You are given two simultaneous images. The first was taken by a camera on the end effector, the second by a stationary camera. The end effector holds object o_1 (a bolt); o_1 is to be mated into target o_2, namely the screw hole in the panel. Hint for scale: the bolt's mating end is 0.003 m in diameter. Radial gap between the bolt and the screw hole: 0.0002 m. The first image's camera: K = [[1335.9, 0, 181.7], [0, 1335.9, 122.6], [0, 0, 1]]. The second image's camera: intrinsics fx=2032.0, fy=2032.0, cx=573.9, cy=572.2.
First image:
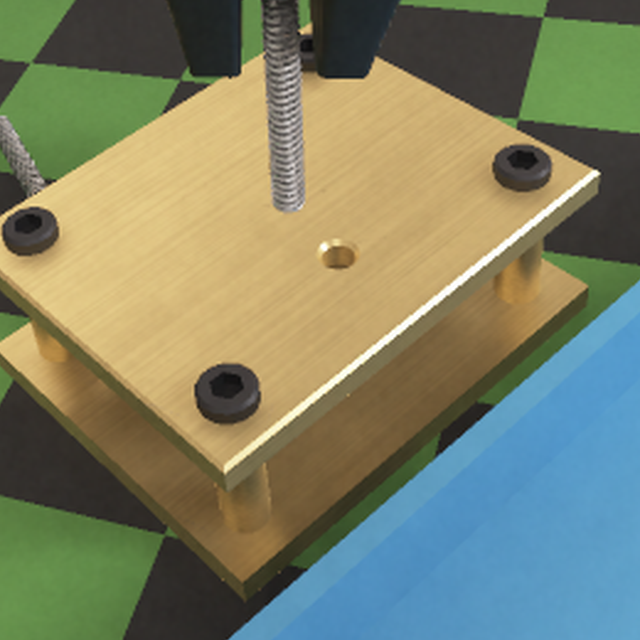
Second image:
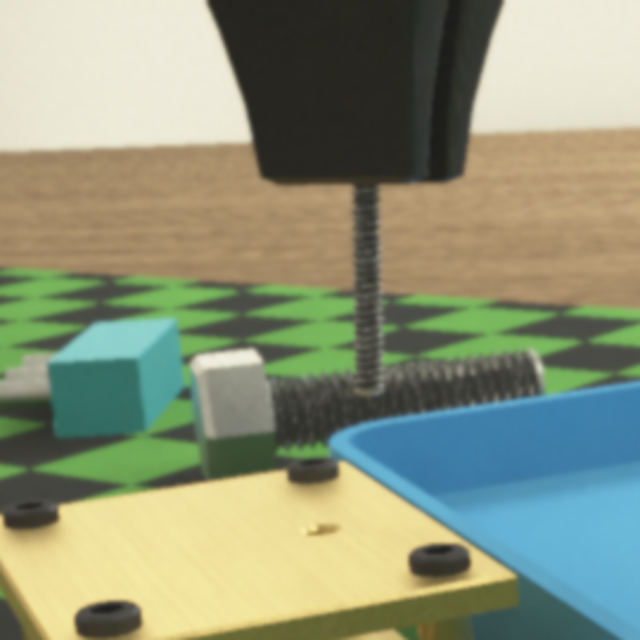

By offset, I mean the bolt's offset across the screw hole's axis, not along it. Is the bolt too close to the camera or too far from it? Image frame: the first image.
Too close
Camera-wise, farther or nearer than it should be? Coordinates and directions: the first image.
Nearer
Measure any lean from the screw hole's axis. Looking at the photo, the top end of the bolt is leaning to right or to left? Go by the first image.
right
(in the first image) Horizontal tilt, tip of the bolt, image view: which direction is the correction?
Right
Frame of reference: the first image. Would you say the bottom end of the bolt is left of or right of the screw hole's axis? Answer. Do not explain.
Left
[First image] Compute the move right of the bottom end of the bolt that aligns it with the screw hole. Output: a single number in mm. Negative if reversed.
4.2
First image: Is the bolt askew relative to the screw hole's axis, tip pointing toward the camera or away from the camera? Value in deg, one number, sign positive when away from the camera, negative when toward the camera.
4
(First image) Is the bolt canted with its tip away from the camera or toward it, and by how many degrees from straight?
Tip away from the camera, 4°
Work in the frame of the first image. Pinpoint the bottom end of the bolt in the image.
[288, 201]
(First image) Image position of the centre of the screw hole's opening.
[338, 253]
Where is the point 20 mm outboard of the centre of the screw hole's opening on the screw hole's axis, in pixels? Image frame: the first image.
[327, 94]
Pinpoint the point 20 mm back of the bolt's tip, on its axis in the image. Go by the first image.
[280, 20]
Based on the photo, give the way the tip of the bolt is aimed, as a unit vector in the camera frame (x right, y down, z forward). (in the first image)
[0.08, 0.74, 0.67]
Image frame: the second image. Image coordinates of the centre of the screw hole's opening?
[320, 529]
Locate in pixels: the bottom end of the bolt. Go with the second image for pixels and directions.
[369, 392]
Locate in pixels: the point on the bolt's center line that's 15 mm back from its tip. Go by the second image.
[366, 234]
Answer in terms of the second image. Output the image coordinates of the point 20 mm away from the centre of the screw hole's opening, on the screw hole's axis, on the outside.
[301, 333]
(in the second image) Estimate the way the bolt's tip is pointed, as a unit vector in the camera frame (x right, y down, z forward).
[-0.01, 0.96, 0.28]
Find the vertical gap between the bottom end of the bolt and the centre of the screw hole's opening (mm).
15.2 mm
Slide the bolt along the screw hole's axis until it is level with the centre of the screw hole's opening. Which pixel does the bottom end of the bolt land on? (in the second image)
[382, 544]
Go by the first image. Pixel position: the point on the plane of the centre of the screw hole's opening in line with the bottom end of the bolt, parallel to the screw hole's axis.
[300, 320]
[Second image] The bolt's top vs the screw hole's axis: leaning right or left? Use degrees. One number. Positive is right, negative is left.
4
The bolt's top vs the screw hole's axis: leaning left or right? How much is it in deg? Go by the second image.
Right, 4°
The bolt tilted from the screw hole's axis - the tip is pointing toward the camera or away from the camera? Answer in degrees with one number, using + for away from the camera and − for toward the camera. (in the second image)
-1
